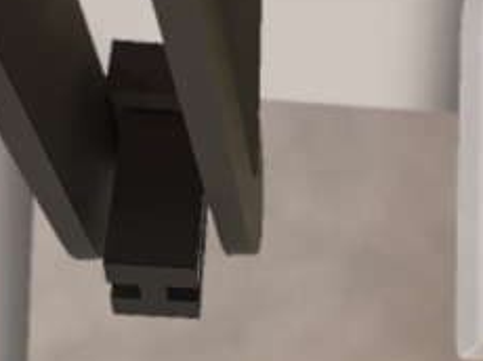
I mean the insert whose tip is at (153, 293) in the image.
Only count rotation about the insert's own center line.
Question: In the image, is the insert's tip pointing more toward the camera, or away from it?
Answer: toward
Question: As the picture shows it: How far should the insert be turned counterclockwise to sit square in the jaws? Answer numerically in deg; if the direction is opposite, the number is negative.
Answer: 8.7
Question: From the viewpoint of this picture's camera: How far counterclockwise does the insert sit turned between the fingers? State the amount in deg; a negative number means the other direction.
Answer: -8.7
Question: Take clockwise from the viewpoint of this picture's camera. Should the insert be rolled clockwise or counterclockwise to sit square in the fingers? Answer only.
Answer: counterclockwise
